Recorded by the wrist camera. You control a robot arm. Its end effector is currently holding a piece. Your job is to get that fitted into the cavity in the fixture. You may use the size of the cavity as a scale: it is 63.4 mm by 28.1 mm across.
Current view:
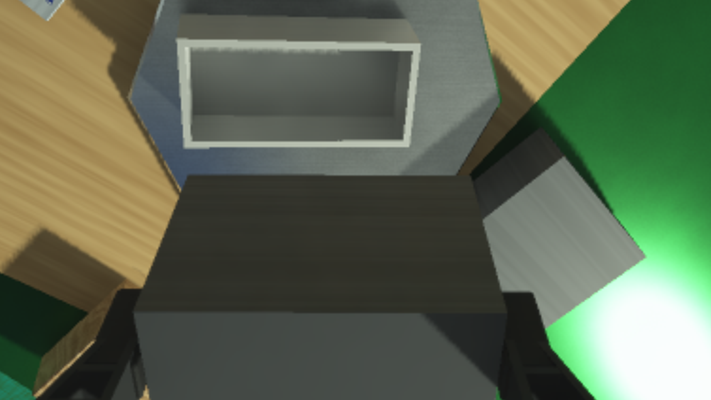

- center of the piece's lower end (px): (330, 223)
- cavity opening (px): (300, 96)
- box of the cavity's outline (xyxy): [185, 46, 412, 141]
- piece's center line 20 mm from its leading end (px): (327, 275)
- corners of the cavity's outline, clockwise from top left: (185, 46), (412, 50), (403, 141), (191, 141)
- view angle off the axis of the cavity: 23.2 degrees
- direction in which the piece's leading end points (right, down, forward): [0.00, -0.55, 0.83]
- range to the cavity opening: 23.2 cm
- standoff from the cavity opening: 72.0 mm
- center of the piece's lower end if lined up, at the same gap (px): (325, 229)
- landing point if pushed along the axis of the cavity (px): (303, 90)
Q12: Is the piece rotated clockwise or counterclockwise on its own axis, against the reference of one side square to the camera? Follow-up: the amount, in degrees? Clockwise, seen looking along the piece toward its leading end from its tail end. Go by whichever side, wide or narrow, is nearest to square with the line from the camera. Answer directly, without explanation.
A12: 3.6 degrees counterclockwise
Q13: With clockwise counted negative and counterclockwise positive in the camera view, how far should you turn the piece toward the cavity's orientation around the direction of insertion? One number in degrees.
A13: -3.3°
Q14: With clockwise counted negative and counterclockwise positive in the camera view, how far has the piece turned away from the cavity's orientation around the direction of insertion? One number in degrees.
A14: +3.3°
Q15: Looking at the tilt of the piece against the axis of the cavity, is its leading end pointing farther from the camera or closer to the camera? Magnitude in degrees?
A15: 3.2 degrees farther
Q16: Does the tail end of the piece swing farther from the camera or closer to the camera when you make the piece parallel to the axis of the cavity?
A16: farther
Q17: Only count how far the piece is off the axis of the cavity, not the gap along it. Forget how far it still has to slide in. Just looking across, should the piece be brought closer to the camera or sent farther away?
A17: farther away
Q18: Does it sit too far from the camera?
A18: No.
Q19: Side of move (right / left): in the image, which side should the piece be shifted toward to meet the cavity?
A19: Left
